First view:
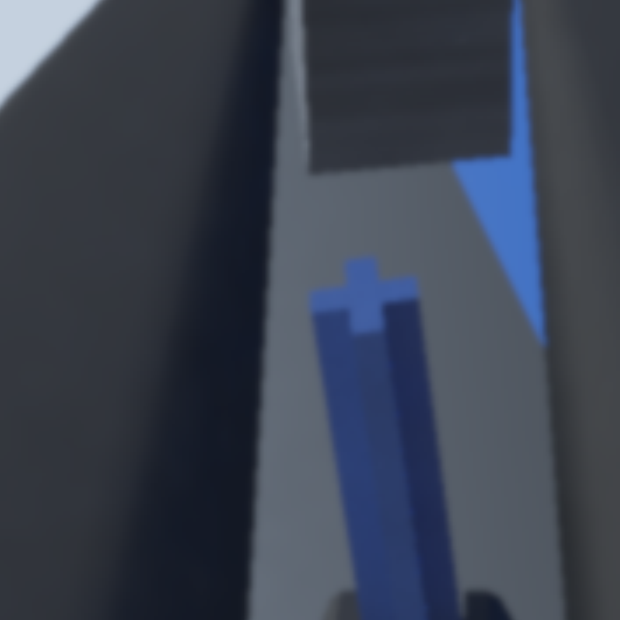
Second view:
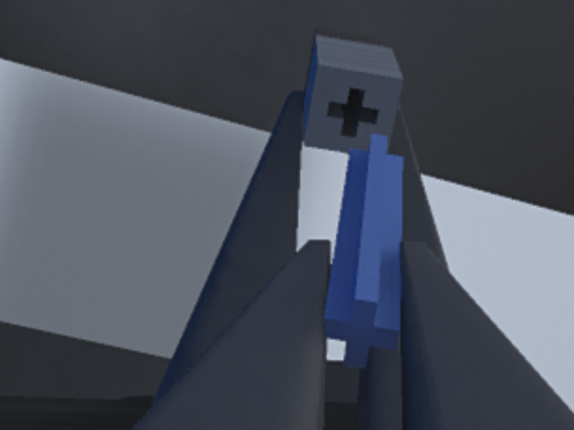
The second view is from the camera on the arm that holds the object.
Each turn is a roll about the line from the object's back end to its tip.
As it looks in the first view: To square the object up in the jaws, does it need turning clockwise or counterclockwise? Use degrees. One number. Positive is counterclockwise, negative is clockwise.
-9
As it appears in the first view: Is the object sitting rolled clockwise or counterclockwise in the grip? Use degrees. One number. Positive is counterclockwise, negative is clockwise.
+9
